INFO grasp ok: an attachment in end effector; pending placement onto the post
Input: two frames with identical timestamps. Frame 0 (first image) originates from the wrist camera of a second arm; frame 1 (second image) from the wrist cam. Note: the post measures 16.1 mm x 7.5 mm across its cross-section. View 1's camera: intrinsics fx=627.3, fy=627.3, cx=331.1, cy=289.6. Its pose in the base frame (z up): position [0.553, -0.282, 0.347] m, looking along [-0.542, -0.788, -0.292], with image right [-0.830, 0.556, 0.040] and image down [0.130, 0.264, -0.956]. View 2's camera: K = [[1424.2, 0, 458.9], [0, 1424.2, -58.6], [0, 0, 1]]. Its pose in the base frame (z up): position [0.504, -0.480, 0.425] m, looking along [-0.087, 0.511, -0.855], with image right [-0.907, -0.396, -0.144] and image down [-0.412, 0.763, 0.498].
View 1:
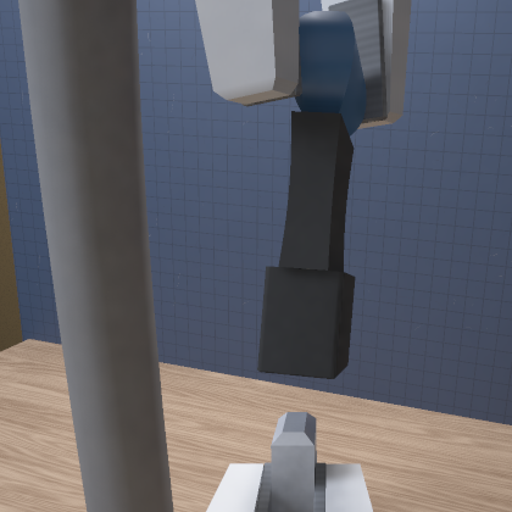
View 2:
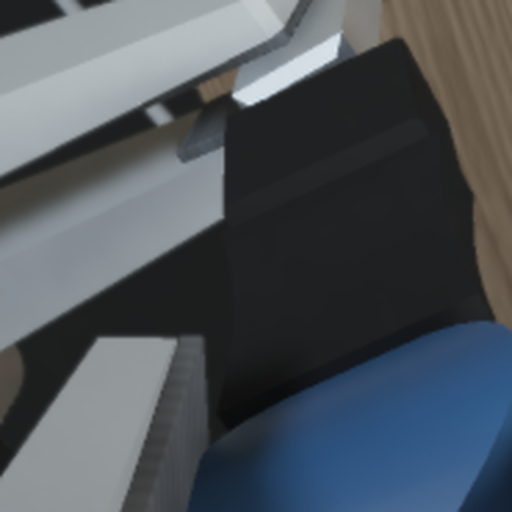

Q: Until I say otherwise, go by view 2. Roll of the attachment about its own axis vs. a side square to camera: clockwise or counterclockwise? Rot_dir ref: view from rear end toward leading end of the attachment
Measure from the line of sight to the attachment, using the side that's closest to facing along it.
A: Counterclockwise
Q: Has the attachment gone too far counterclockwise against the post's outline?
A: No
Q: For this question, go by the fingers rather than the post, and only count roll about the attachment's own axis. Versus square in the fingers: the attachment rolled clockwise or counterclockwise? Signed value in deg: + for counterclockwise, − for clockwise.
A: +25
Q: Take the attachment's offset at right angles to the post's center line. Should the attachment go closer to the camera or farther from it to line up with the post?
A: Farther
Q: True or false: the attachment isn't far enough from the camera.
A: True
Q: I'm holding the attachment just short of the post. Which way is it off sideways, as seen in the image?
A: Right.
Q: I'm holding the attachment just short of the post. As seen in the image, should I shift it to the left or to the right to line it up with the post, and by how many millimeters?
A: To the left, 4.8 mm
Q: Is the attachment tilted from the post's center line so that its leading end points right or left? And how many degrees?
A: 7° left
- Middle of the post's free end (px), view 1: x=295, y=421
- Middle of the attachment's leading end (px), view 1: x=306, y=368
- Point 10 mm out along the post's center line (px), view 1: x=294, y=368
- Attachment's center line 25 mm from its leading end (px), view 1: x=316, y=238
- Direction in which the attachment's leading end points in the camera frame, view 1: [-0.08, 1.00, -0.01]
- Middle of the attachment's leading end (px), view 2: x=338, y=122
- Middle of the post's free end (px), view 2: x=301, y=94
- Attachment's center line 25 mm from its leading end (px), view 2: x=353, y=249
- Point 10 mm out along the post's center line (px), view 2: x=293, y=135
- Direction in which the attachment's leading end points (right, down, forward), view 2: [-0.13, -0.39, 0.91]
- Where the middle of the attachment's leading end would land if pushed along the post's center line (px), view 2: x=343, y=86
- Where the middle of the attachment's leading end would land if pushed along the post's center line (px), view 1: x=306, y=414
